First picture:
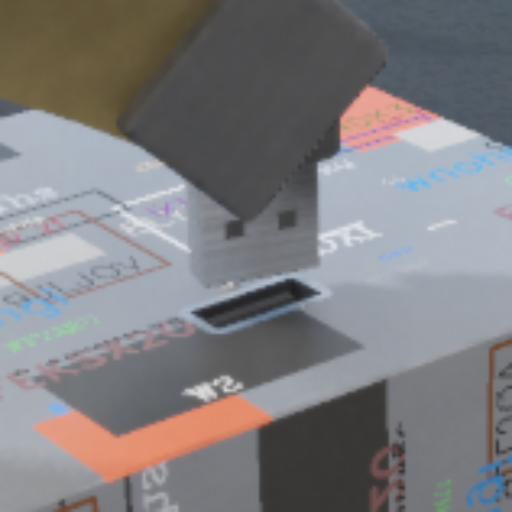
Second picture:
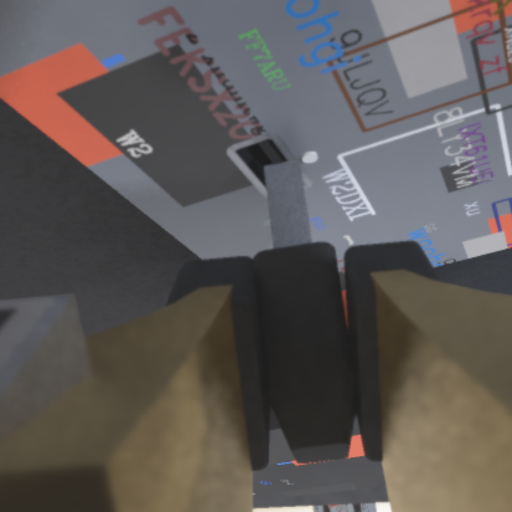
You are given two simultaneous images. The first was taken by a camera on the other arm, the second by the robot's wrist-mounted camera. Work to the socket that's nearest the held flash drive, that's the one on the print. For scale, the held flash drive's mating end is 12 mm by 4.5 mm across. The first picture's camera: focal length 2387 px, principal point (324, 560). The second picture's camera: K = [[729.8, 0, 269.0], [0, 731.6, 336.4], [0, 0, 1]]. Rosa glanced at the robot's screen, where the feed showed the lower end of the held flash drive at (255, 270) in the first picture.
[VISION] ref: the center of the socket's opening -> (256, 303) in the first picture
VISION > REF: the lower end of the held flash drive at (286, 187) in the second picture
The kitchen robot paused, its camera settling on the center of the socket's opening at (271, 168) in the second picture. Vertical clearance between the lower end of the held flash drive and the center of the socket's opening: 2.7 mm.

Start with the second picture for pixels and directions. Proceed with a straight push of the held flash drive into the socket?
Not yet. Twist the held flash drive 15.5° anticlockwise, as seen from its back end. Move the held flash drive 1.6 mm to the left and 0.5 mm nearer to the camera. Then slide it straight in.

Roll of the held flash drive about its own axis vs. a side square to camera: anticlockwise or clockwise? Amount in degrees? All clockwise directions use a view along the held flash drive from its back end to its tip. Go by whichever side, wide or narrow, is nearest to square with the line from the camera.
anticlockwise, 1.7°
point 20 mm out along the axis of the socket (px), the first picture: (248, 106)
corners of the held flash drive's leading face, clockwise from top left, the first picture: (189, 271), (304, 250), (321, 268), (204, 290)
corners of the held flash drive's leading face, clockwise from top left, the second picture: (263, 164), (299, 158), (307, 207), (274, 212)
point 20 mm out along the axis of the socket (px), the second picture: (289, 311)
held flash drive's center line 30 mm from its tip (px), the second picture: (315, 413)
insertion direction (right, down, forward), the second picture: [-0.11, -0.94, 0.34]
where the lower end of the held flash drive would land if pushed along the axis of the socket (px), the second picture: (283, 168)
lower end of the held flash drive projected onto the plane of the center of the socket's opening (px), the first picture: (256, 295)
